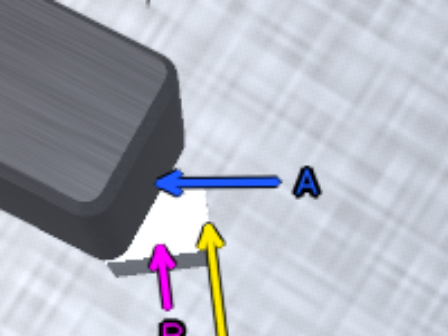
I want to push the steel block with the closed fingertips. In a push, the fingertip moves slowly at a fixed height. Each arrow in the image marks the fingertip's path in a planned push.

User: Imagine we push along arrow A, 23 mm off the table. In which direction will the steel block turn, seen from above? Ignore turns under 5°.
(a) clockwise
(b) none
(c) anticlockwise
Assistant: c
